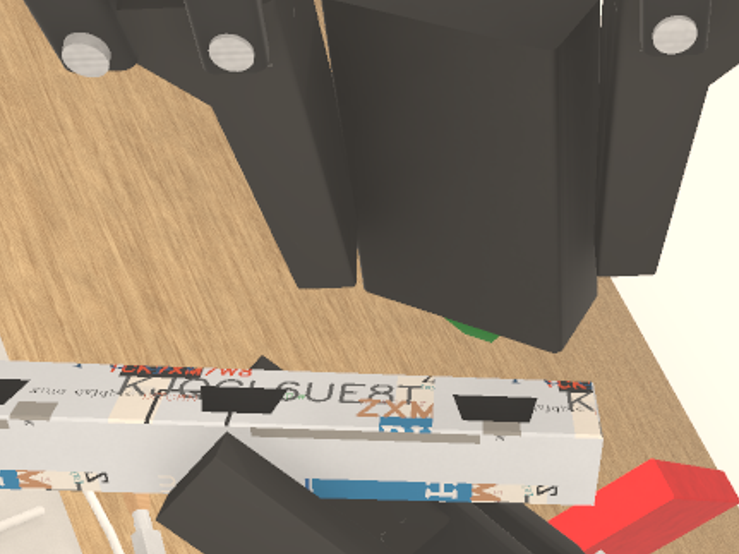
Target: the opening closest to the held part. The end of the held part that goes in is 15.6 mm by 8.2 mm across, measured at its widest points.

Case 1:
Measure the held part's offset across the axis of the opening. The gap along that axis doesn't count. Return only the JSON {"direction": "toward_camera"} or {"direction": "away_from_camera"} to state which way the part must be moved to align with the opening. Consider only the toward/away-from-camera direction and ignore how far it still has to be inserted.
{"direction": "away_from_camera"}
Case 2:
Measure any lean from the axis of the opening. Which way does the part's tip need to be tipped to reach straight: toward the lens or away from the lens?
Toward the lens, by 15°.
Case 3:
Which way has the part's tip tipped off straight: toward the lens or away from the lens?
Away from the lens, by 15°.
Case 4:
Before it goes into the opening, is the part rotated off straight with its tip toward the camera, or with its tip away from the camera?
It's rotated with its tip away from the camera.
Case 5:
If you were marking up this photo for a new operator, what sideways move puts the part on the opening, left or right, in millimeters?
Right, 3 mm
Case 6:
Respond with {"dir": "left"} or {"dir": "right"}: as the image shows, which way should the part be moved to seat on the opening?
{"dir": "right"}
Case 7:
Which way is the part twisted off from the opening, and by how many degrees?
Clockwise, 28°
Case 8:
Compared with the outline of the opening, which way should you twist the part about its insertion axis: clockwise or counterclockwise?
Twist it counterclockwise.
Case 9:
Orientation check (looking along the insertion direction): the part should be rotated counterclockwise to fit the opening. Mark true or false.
True
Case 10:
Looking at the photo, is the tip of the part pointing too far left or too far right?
It's pointing too far right.
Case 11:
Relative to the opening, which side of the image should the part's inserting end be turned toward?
Left
